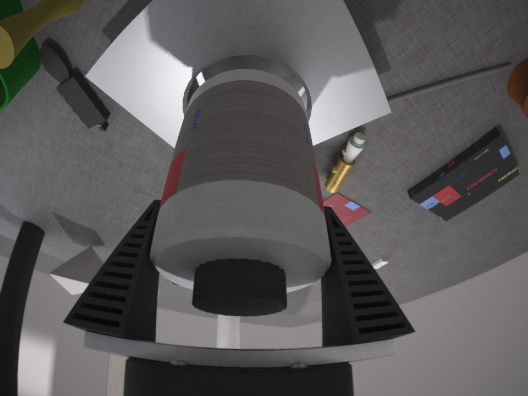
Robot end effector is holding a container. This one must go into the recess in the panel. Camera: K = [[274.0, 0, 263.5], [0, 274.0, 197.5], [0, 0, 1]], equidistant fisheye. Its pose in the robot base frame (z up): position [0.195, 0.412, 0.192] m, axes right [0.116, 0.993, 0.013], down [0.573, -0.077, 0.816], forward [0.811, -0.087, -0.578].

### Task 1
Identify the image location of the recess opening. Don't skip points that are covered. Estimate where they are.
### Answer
(246, 111)
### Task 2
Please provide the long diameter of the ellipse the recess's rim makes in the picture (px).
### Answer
122 px
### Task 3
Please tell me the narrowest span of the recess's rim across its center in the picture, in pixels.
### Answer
97 px
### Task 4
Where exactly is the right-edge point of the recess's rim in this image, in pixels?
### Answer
(307, 116)
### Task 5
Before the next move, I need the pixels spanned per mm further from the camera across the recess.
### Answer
1.4
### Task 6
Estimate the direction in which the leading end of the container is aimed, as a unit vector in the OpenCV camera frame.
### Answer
[-0.01, -0.82, 0.58]
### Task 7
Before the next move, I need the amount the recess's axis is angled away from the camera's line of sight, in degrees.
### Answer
37 degrees
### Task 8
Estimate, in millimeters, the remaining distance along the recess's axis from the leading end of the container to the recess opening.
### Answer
7.0 mm
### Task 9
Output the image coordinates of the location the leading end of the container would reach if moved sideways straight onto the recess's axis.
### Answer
(246, 119)
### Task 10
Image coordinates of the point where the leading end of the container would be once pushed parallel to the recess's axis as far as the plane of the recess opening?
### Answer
(246, 111)
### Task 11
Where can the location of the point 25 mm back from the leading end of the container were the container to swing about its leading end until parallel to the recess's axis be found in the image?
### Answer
(244, 151)
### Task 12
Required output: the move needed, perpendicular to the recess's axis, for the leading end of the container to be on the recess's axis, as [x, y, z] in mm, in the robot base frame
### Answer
[0.0, 0.0, 0.0]
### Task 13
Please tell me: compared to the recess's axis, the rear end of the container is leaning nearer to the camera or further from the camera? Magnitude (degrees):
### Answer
0 degrees
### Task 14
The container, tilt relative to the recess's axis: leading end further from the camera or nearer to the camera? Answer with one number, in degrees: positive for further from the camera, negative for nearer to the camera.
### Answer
0
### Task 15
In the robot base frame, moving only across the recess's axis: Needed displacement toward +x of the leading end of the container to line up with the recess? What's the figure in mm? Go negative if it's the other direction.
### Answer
0.0
